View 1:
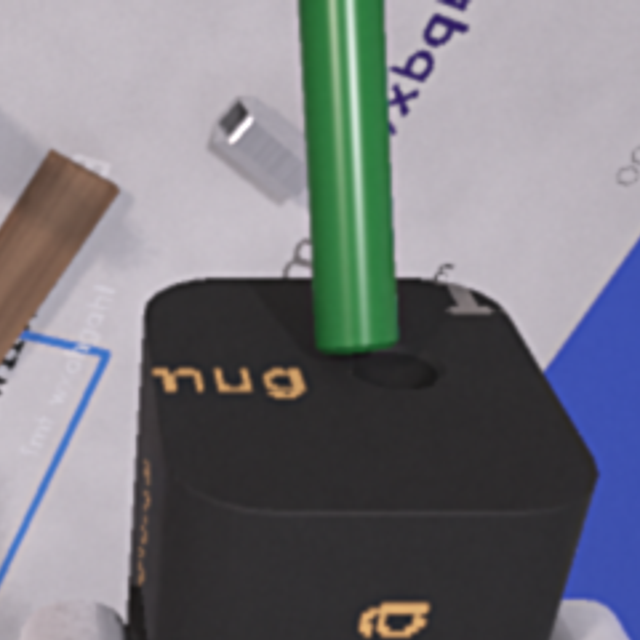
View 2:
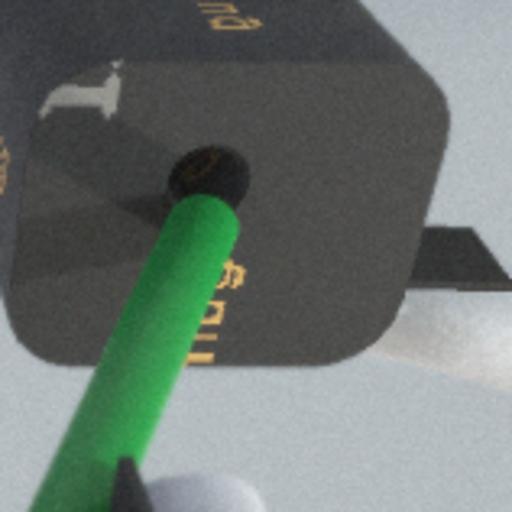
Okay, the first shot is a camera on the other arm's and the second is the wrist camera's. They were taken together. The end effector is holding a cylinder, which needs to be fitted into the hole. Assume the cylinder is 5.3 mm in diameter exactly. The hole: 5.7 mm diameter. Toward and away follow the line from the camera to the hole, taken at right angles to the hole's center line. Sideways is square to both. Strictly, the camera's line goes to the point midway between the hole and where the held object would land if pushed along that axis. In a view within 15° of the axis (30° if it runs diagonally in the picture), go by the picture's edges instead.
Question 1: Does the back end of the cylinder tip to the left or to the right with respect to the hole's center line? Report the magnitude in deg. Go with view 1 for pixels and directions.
12.2° left

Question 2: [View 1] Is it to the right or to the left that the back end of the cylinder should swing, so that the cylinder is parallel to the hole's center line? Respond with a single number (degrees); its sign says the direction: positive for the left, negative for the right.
-12.2

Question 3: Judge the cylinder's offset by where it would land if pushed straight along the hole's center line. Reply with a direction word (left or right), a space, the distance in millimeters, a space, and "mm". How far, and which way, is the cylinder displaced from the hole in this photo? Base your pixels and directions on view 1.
left 2.6 mm

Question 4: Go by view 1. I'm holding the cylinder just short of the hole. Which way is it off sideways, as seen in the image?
Left.

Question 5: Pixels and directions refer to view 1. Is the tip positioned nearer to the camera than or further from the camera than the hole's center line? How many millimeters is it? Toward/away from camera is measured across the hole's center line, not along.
0.7 mm nearer

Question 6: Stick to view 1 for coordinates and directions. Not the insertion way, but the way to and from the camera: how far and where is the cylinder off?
0.7 mm too close to the camera

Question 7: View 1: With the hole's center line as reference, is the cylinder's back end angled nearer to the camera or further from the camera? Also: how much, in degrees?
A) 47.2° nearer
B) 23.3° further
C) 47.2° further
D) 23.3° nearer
B

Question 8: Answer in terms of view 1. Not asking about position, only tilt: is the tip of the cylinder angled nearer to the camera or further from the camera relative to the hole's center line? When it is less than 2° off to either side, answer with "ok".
Nearer
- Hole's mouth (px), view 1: (395, 365)
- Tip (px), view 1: (357, 350)
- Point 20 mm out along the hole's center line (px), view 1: (453, 49)
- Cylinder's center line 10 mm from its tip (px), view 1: (349, 191)
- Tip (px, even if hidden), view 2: (203, 223)
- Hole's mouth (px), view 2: (206, 184)
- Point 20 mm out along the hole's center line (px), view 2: (282, 313)
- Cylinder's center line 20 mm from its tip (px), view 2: (138, 368)
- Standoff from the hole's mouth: 1.1 mm
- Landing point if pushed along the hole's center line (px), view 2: (200, 216)
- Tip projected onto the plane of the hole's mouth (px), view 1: (354, 365)
